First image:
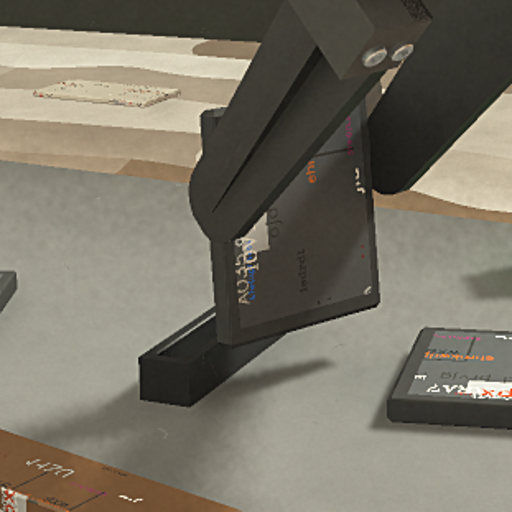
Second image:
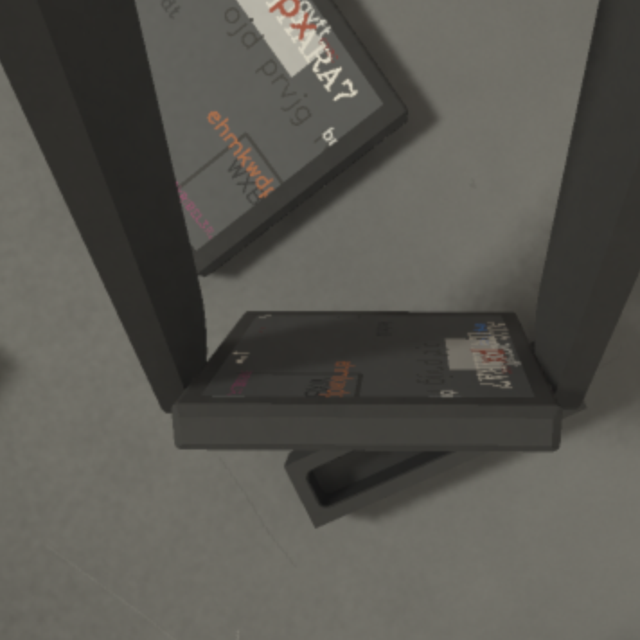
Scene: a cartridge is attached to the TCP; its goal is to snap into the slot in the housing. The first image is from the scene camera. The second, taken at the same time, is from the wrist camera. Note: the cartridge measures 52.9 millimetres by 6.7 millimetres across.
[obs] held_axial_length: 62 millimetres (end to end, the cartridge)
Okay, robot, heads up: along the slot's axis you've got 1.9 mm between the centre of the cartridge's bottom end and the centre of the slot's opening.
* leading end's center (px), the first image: (302, 326)
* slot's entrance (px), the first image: (218, 322)
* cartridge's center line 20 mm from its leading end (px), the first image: (296, 253)
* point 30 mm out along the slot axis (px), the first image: (214, 217)
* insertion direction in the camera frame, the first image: [0.02, 0.98, 0.20]
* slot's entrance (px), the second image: (434, 437)
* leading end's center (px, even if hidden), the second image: (379, 326)
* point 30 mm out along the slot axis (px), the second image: (443, 477)
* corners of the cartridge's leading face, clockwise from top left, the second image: (250, 315), (510, 315), (509, 338), (251, 337)
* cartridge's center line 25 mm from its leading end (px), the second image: (375, 359)
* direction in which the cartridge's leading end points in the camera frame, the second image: [0.03, -0.36, 0.93]
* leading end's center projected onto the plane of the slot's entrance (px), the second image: (379, 325)
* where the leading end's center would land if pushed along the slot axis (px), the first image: (302, 332)
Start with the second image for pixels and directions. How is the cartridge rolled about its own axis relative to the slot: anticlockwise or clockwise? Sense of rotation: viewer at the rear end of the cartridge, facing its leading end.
clockwise
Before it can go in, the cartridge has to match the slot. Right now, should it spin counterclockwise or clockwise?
counterclockwise
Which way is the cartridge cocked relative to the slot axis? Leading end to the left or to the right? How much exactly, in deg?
2° right
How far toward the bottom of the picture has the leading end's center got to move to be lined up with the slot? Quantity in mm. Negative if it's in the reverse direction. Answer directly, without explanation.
22.7
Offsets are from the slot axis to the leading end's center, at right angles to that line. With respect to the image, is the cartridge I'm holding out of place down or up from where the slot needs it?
up
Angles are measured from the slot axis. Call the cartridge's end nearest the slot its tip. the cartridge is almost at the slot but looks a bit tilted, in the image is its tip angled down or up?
its tip is angled up.
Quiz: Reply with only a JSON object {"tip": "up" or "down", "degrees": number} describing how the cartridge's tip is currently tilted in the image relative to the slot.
{"tip": "up", "degrees": 6}
